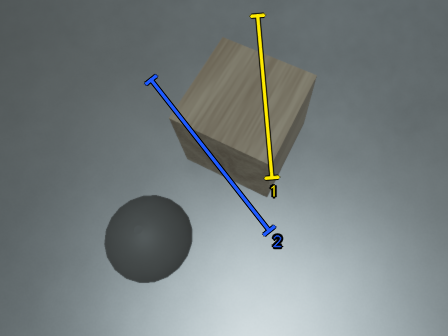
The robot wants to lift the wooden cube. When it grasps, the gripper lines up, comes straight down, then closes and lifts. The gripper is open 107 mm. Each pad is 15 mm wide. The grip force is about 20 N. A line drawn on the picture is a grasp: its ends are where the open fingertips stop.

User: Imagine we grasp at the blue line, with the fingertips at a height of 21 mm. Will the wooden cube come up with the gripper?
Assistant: Yes.
